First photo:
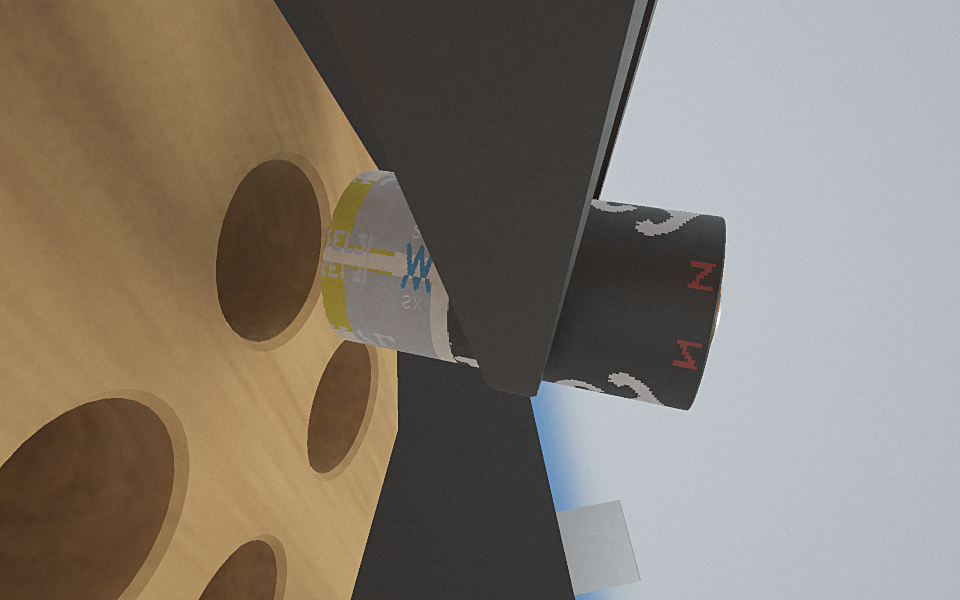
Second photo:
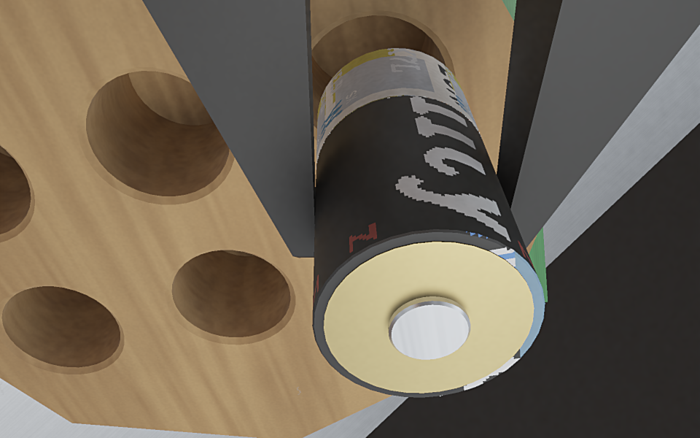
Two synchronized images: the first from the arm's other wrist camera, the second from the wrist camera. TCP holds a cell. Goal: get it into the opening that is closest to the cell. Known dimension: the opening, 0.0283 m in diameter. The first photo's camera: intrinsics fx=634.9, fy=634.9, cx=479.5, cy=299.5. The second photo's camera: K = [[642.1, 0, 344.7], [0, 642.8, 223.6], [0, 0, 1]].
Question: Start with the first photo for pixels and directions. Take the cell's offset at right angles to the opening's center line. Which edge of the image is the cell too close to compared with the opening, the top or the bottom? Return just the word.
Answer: top
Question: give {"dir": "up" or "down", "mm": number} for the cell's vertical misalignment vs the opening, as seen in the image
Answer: {"dir": "up", "mm": 1.7}
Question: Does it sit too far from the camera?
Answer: Yes.
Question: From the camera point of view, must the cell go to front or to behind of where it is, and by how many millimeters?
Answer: To front, 1.4 mm
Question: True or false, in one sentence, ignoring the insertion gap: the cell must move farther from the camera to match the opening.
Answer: False, it must not move farther from the camera.
